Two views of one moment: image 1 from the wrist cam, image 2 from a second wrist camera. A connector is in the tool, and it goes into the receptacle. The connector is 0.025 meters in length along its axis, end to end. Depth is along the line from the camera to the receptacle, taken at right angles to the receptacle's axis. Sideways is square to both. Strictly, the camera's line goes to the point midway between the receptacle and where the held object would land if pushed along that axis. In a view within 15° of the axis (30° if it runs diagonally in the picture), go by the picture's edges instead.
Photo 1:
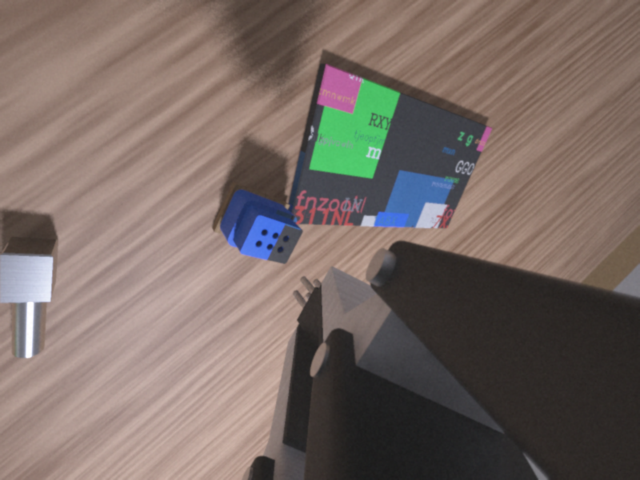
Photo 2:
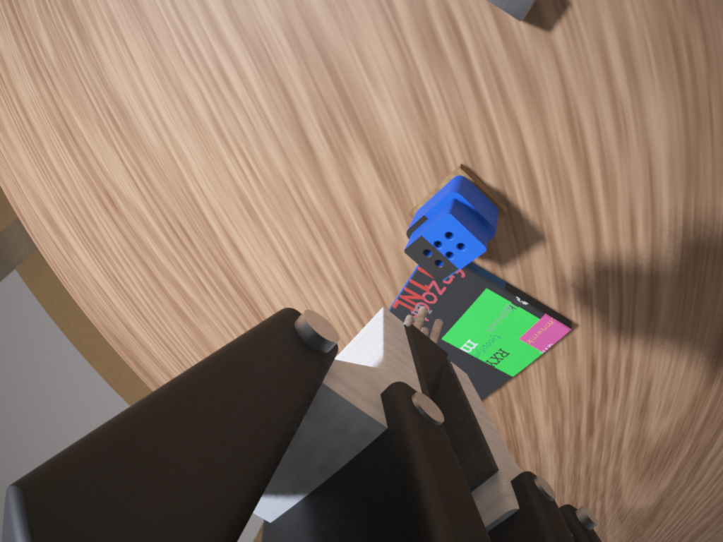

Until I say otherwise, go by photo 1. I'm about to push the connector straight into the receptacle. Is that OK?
Yes. It's lined up and straight, so push it straight in.
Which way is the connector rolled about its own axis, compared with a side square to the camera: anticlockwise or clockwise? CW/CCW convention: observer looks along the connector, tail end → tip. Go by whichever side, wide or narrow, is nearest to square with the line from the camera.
Anticlockwise
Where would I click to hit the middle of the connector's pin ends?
(311, 288)
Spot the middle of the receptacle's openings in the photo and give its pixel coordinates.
(273, 241)
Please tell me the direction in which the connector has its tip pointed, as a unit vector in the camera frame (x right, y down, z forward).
[-0.49, -0.45, 0.75]
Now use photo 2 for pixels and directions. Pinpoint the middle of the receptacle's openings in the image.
(444, 250)
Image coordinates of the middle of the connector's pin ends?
(417, 323)
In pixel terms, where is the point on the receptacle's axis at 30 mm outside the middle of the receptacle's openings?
(419, 318)
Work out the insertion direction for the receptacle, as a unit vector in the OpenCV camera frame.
[0.36, -0.61, 0.71]
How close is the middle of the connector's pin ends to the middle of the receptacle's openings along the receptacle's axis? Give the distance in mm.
32.0 mm
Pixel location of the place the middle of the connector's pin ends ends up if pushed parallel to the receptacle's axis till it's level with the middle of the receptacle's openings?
(444, 250)
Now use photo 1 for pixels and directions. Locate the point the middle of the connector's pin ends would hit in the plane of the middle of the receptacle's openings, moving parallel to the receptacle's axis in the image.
(273, 241)
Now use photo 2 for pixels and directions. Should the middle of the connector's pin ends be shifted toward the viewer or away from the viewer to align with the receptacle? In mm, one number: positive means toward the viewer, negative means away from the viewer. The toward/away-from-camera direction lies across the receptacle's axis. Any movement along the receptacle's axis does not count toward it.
0.0
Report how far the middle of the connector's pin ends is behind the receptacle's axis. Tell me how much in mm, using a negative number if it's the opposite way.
0.0
